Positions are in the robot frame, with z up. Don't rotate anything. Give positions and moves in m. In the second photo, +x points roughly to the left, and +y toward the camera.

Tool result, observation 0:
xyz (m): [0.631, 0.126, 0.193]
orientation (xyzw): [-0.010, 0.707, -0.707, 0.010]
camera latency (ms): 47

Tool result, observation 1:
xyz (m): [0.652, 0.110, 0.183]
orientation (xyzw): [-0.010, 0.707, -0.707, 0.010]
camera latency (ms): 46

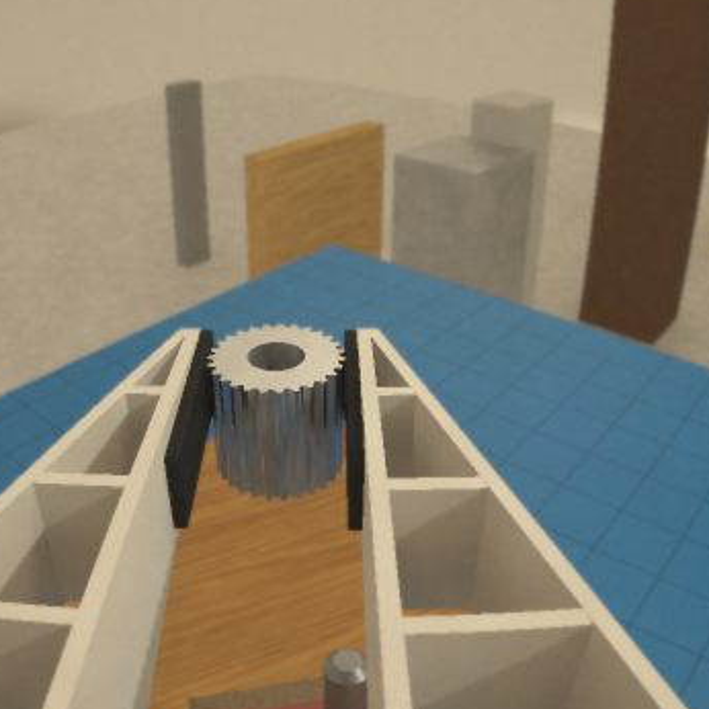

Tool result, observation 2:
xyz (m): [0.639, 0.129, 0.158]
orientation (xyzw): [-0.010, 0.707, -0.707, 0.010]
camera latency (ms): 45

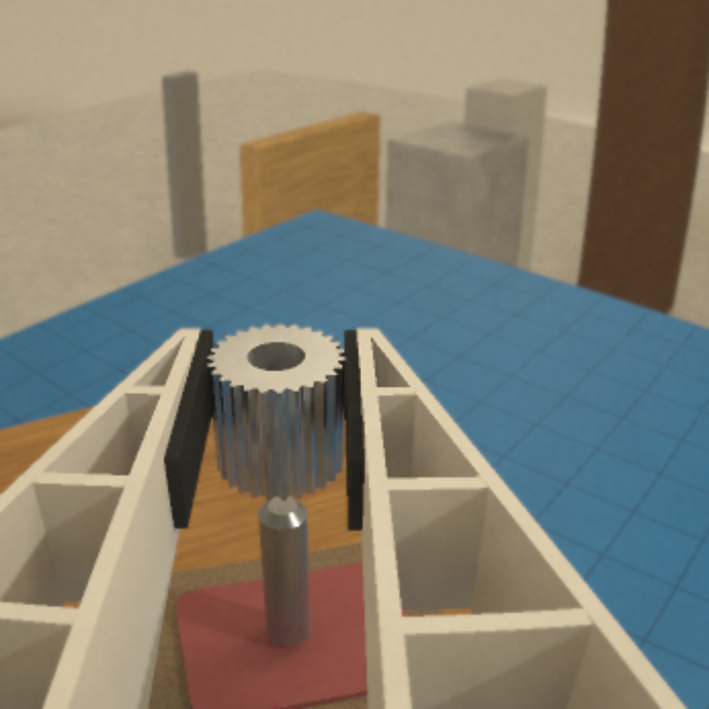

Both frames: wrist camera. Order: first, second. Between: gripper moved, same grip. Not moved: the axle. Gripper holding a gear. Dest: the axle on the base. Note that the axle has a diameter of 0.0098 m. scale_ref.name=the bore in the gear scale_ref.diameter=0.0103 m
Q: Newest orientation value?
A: [-0.010, 0.707, -0.707, 0.010]
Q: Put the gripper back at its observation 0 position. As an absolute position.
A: [0.631, 0.126, 0.193]
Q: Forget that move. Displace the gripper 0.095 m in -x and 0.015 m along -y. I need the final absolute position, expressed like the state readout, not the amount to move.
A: [0.544, 0.114, 0.158]
